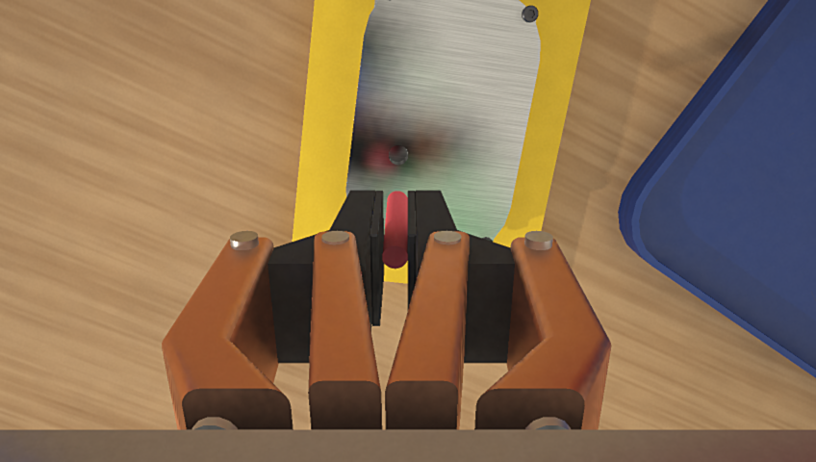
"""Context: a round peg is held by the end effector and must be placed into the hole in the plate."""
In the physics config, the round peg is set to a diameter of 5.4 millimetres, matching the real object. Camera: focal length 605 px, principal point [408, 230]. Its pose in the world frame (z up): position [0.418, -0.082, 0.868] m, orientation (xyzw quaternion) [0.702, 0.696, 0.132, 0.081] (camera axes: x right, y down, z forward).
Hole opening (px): [398, 155]
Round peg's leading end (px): [397, 200]
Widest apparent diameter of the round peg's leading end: 21 px
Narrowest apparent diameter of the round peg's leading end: 19 px
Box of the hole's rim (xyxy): [388, 145, 408, 164]
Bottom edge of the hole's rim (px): [398, 164]
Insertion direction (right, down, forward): [-0.07, -0.30, 0.95]

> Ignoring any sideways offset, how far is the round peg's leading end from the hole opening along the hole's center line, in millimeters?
Can't tell exactly from nearly end-on: roughly 10 to 29 mm. A side view would help.
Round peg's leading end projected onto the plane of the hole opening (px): [393, 180]

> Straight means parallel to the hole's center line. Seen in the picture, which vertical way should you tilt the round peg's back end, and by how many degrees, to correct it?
Up, 6.3°

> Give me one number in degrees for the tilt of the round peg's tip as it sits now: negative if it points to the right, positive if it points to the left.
-4.2°

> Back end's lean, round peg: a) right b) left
b

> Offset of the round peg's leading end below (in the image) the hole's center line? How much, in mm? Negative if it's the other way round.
+7.7

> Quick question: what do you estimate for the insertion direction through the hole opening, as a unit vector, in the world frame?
[0.00, 0.00, -1.00]

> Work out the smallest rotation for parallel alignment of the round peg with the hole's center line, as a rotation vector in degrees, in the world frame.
[-4, -6, 0]
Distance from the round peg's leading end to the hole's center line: 7.8 mm
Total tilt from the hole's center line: 7.5 degrees
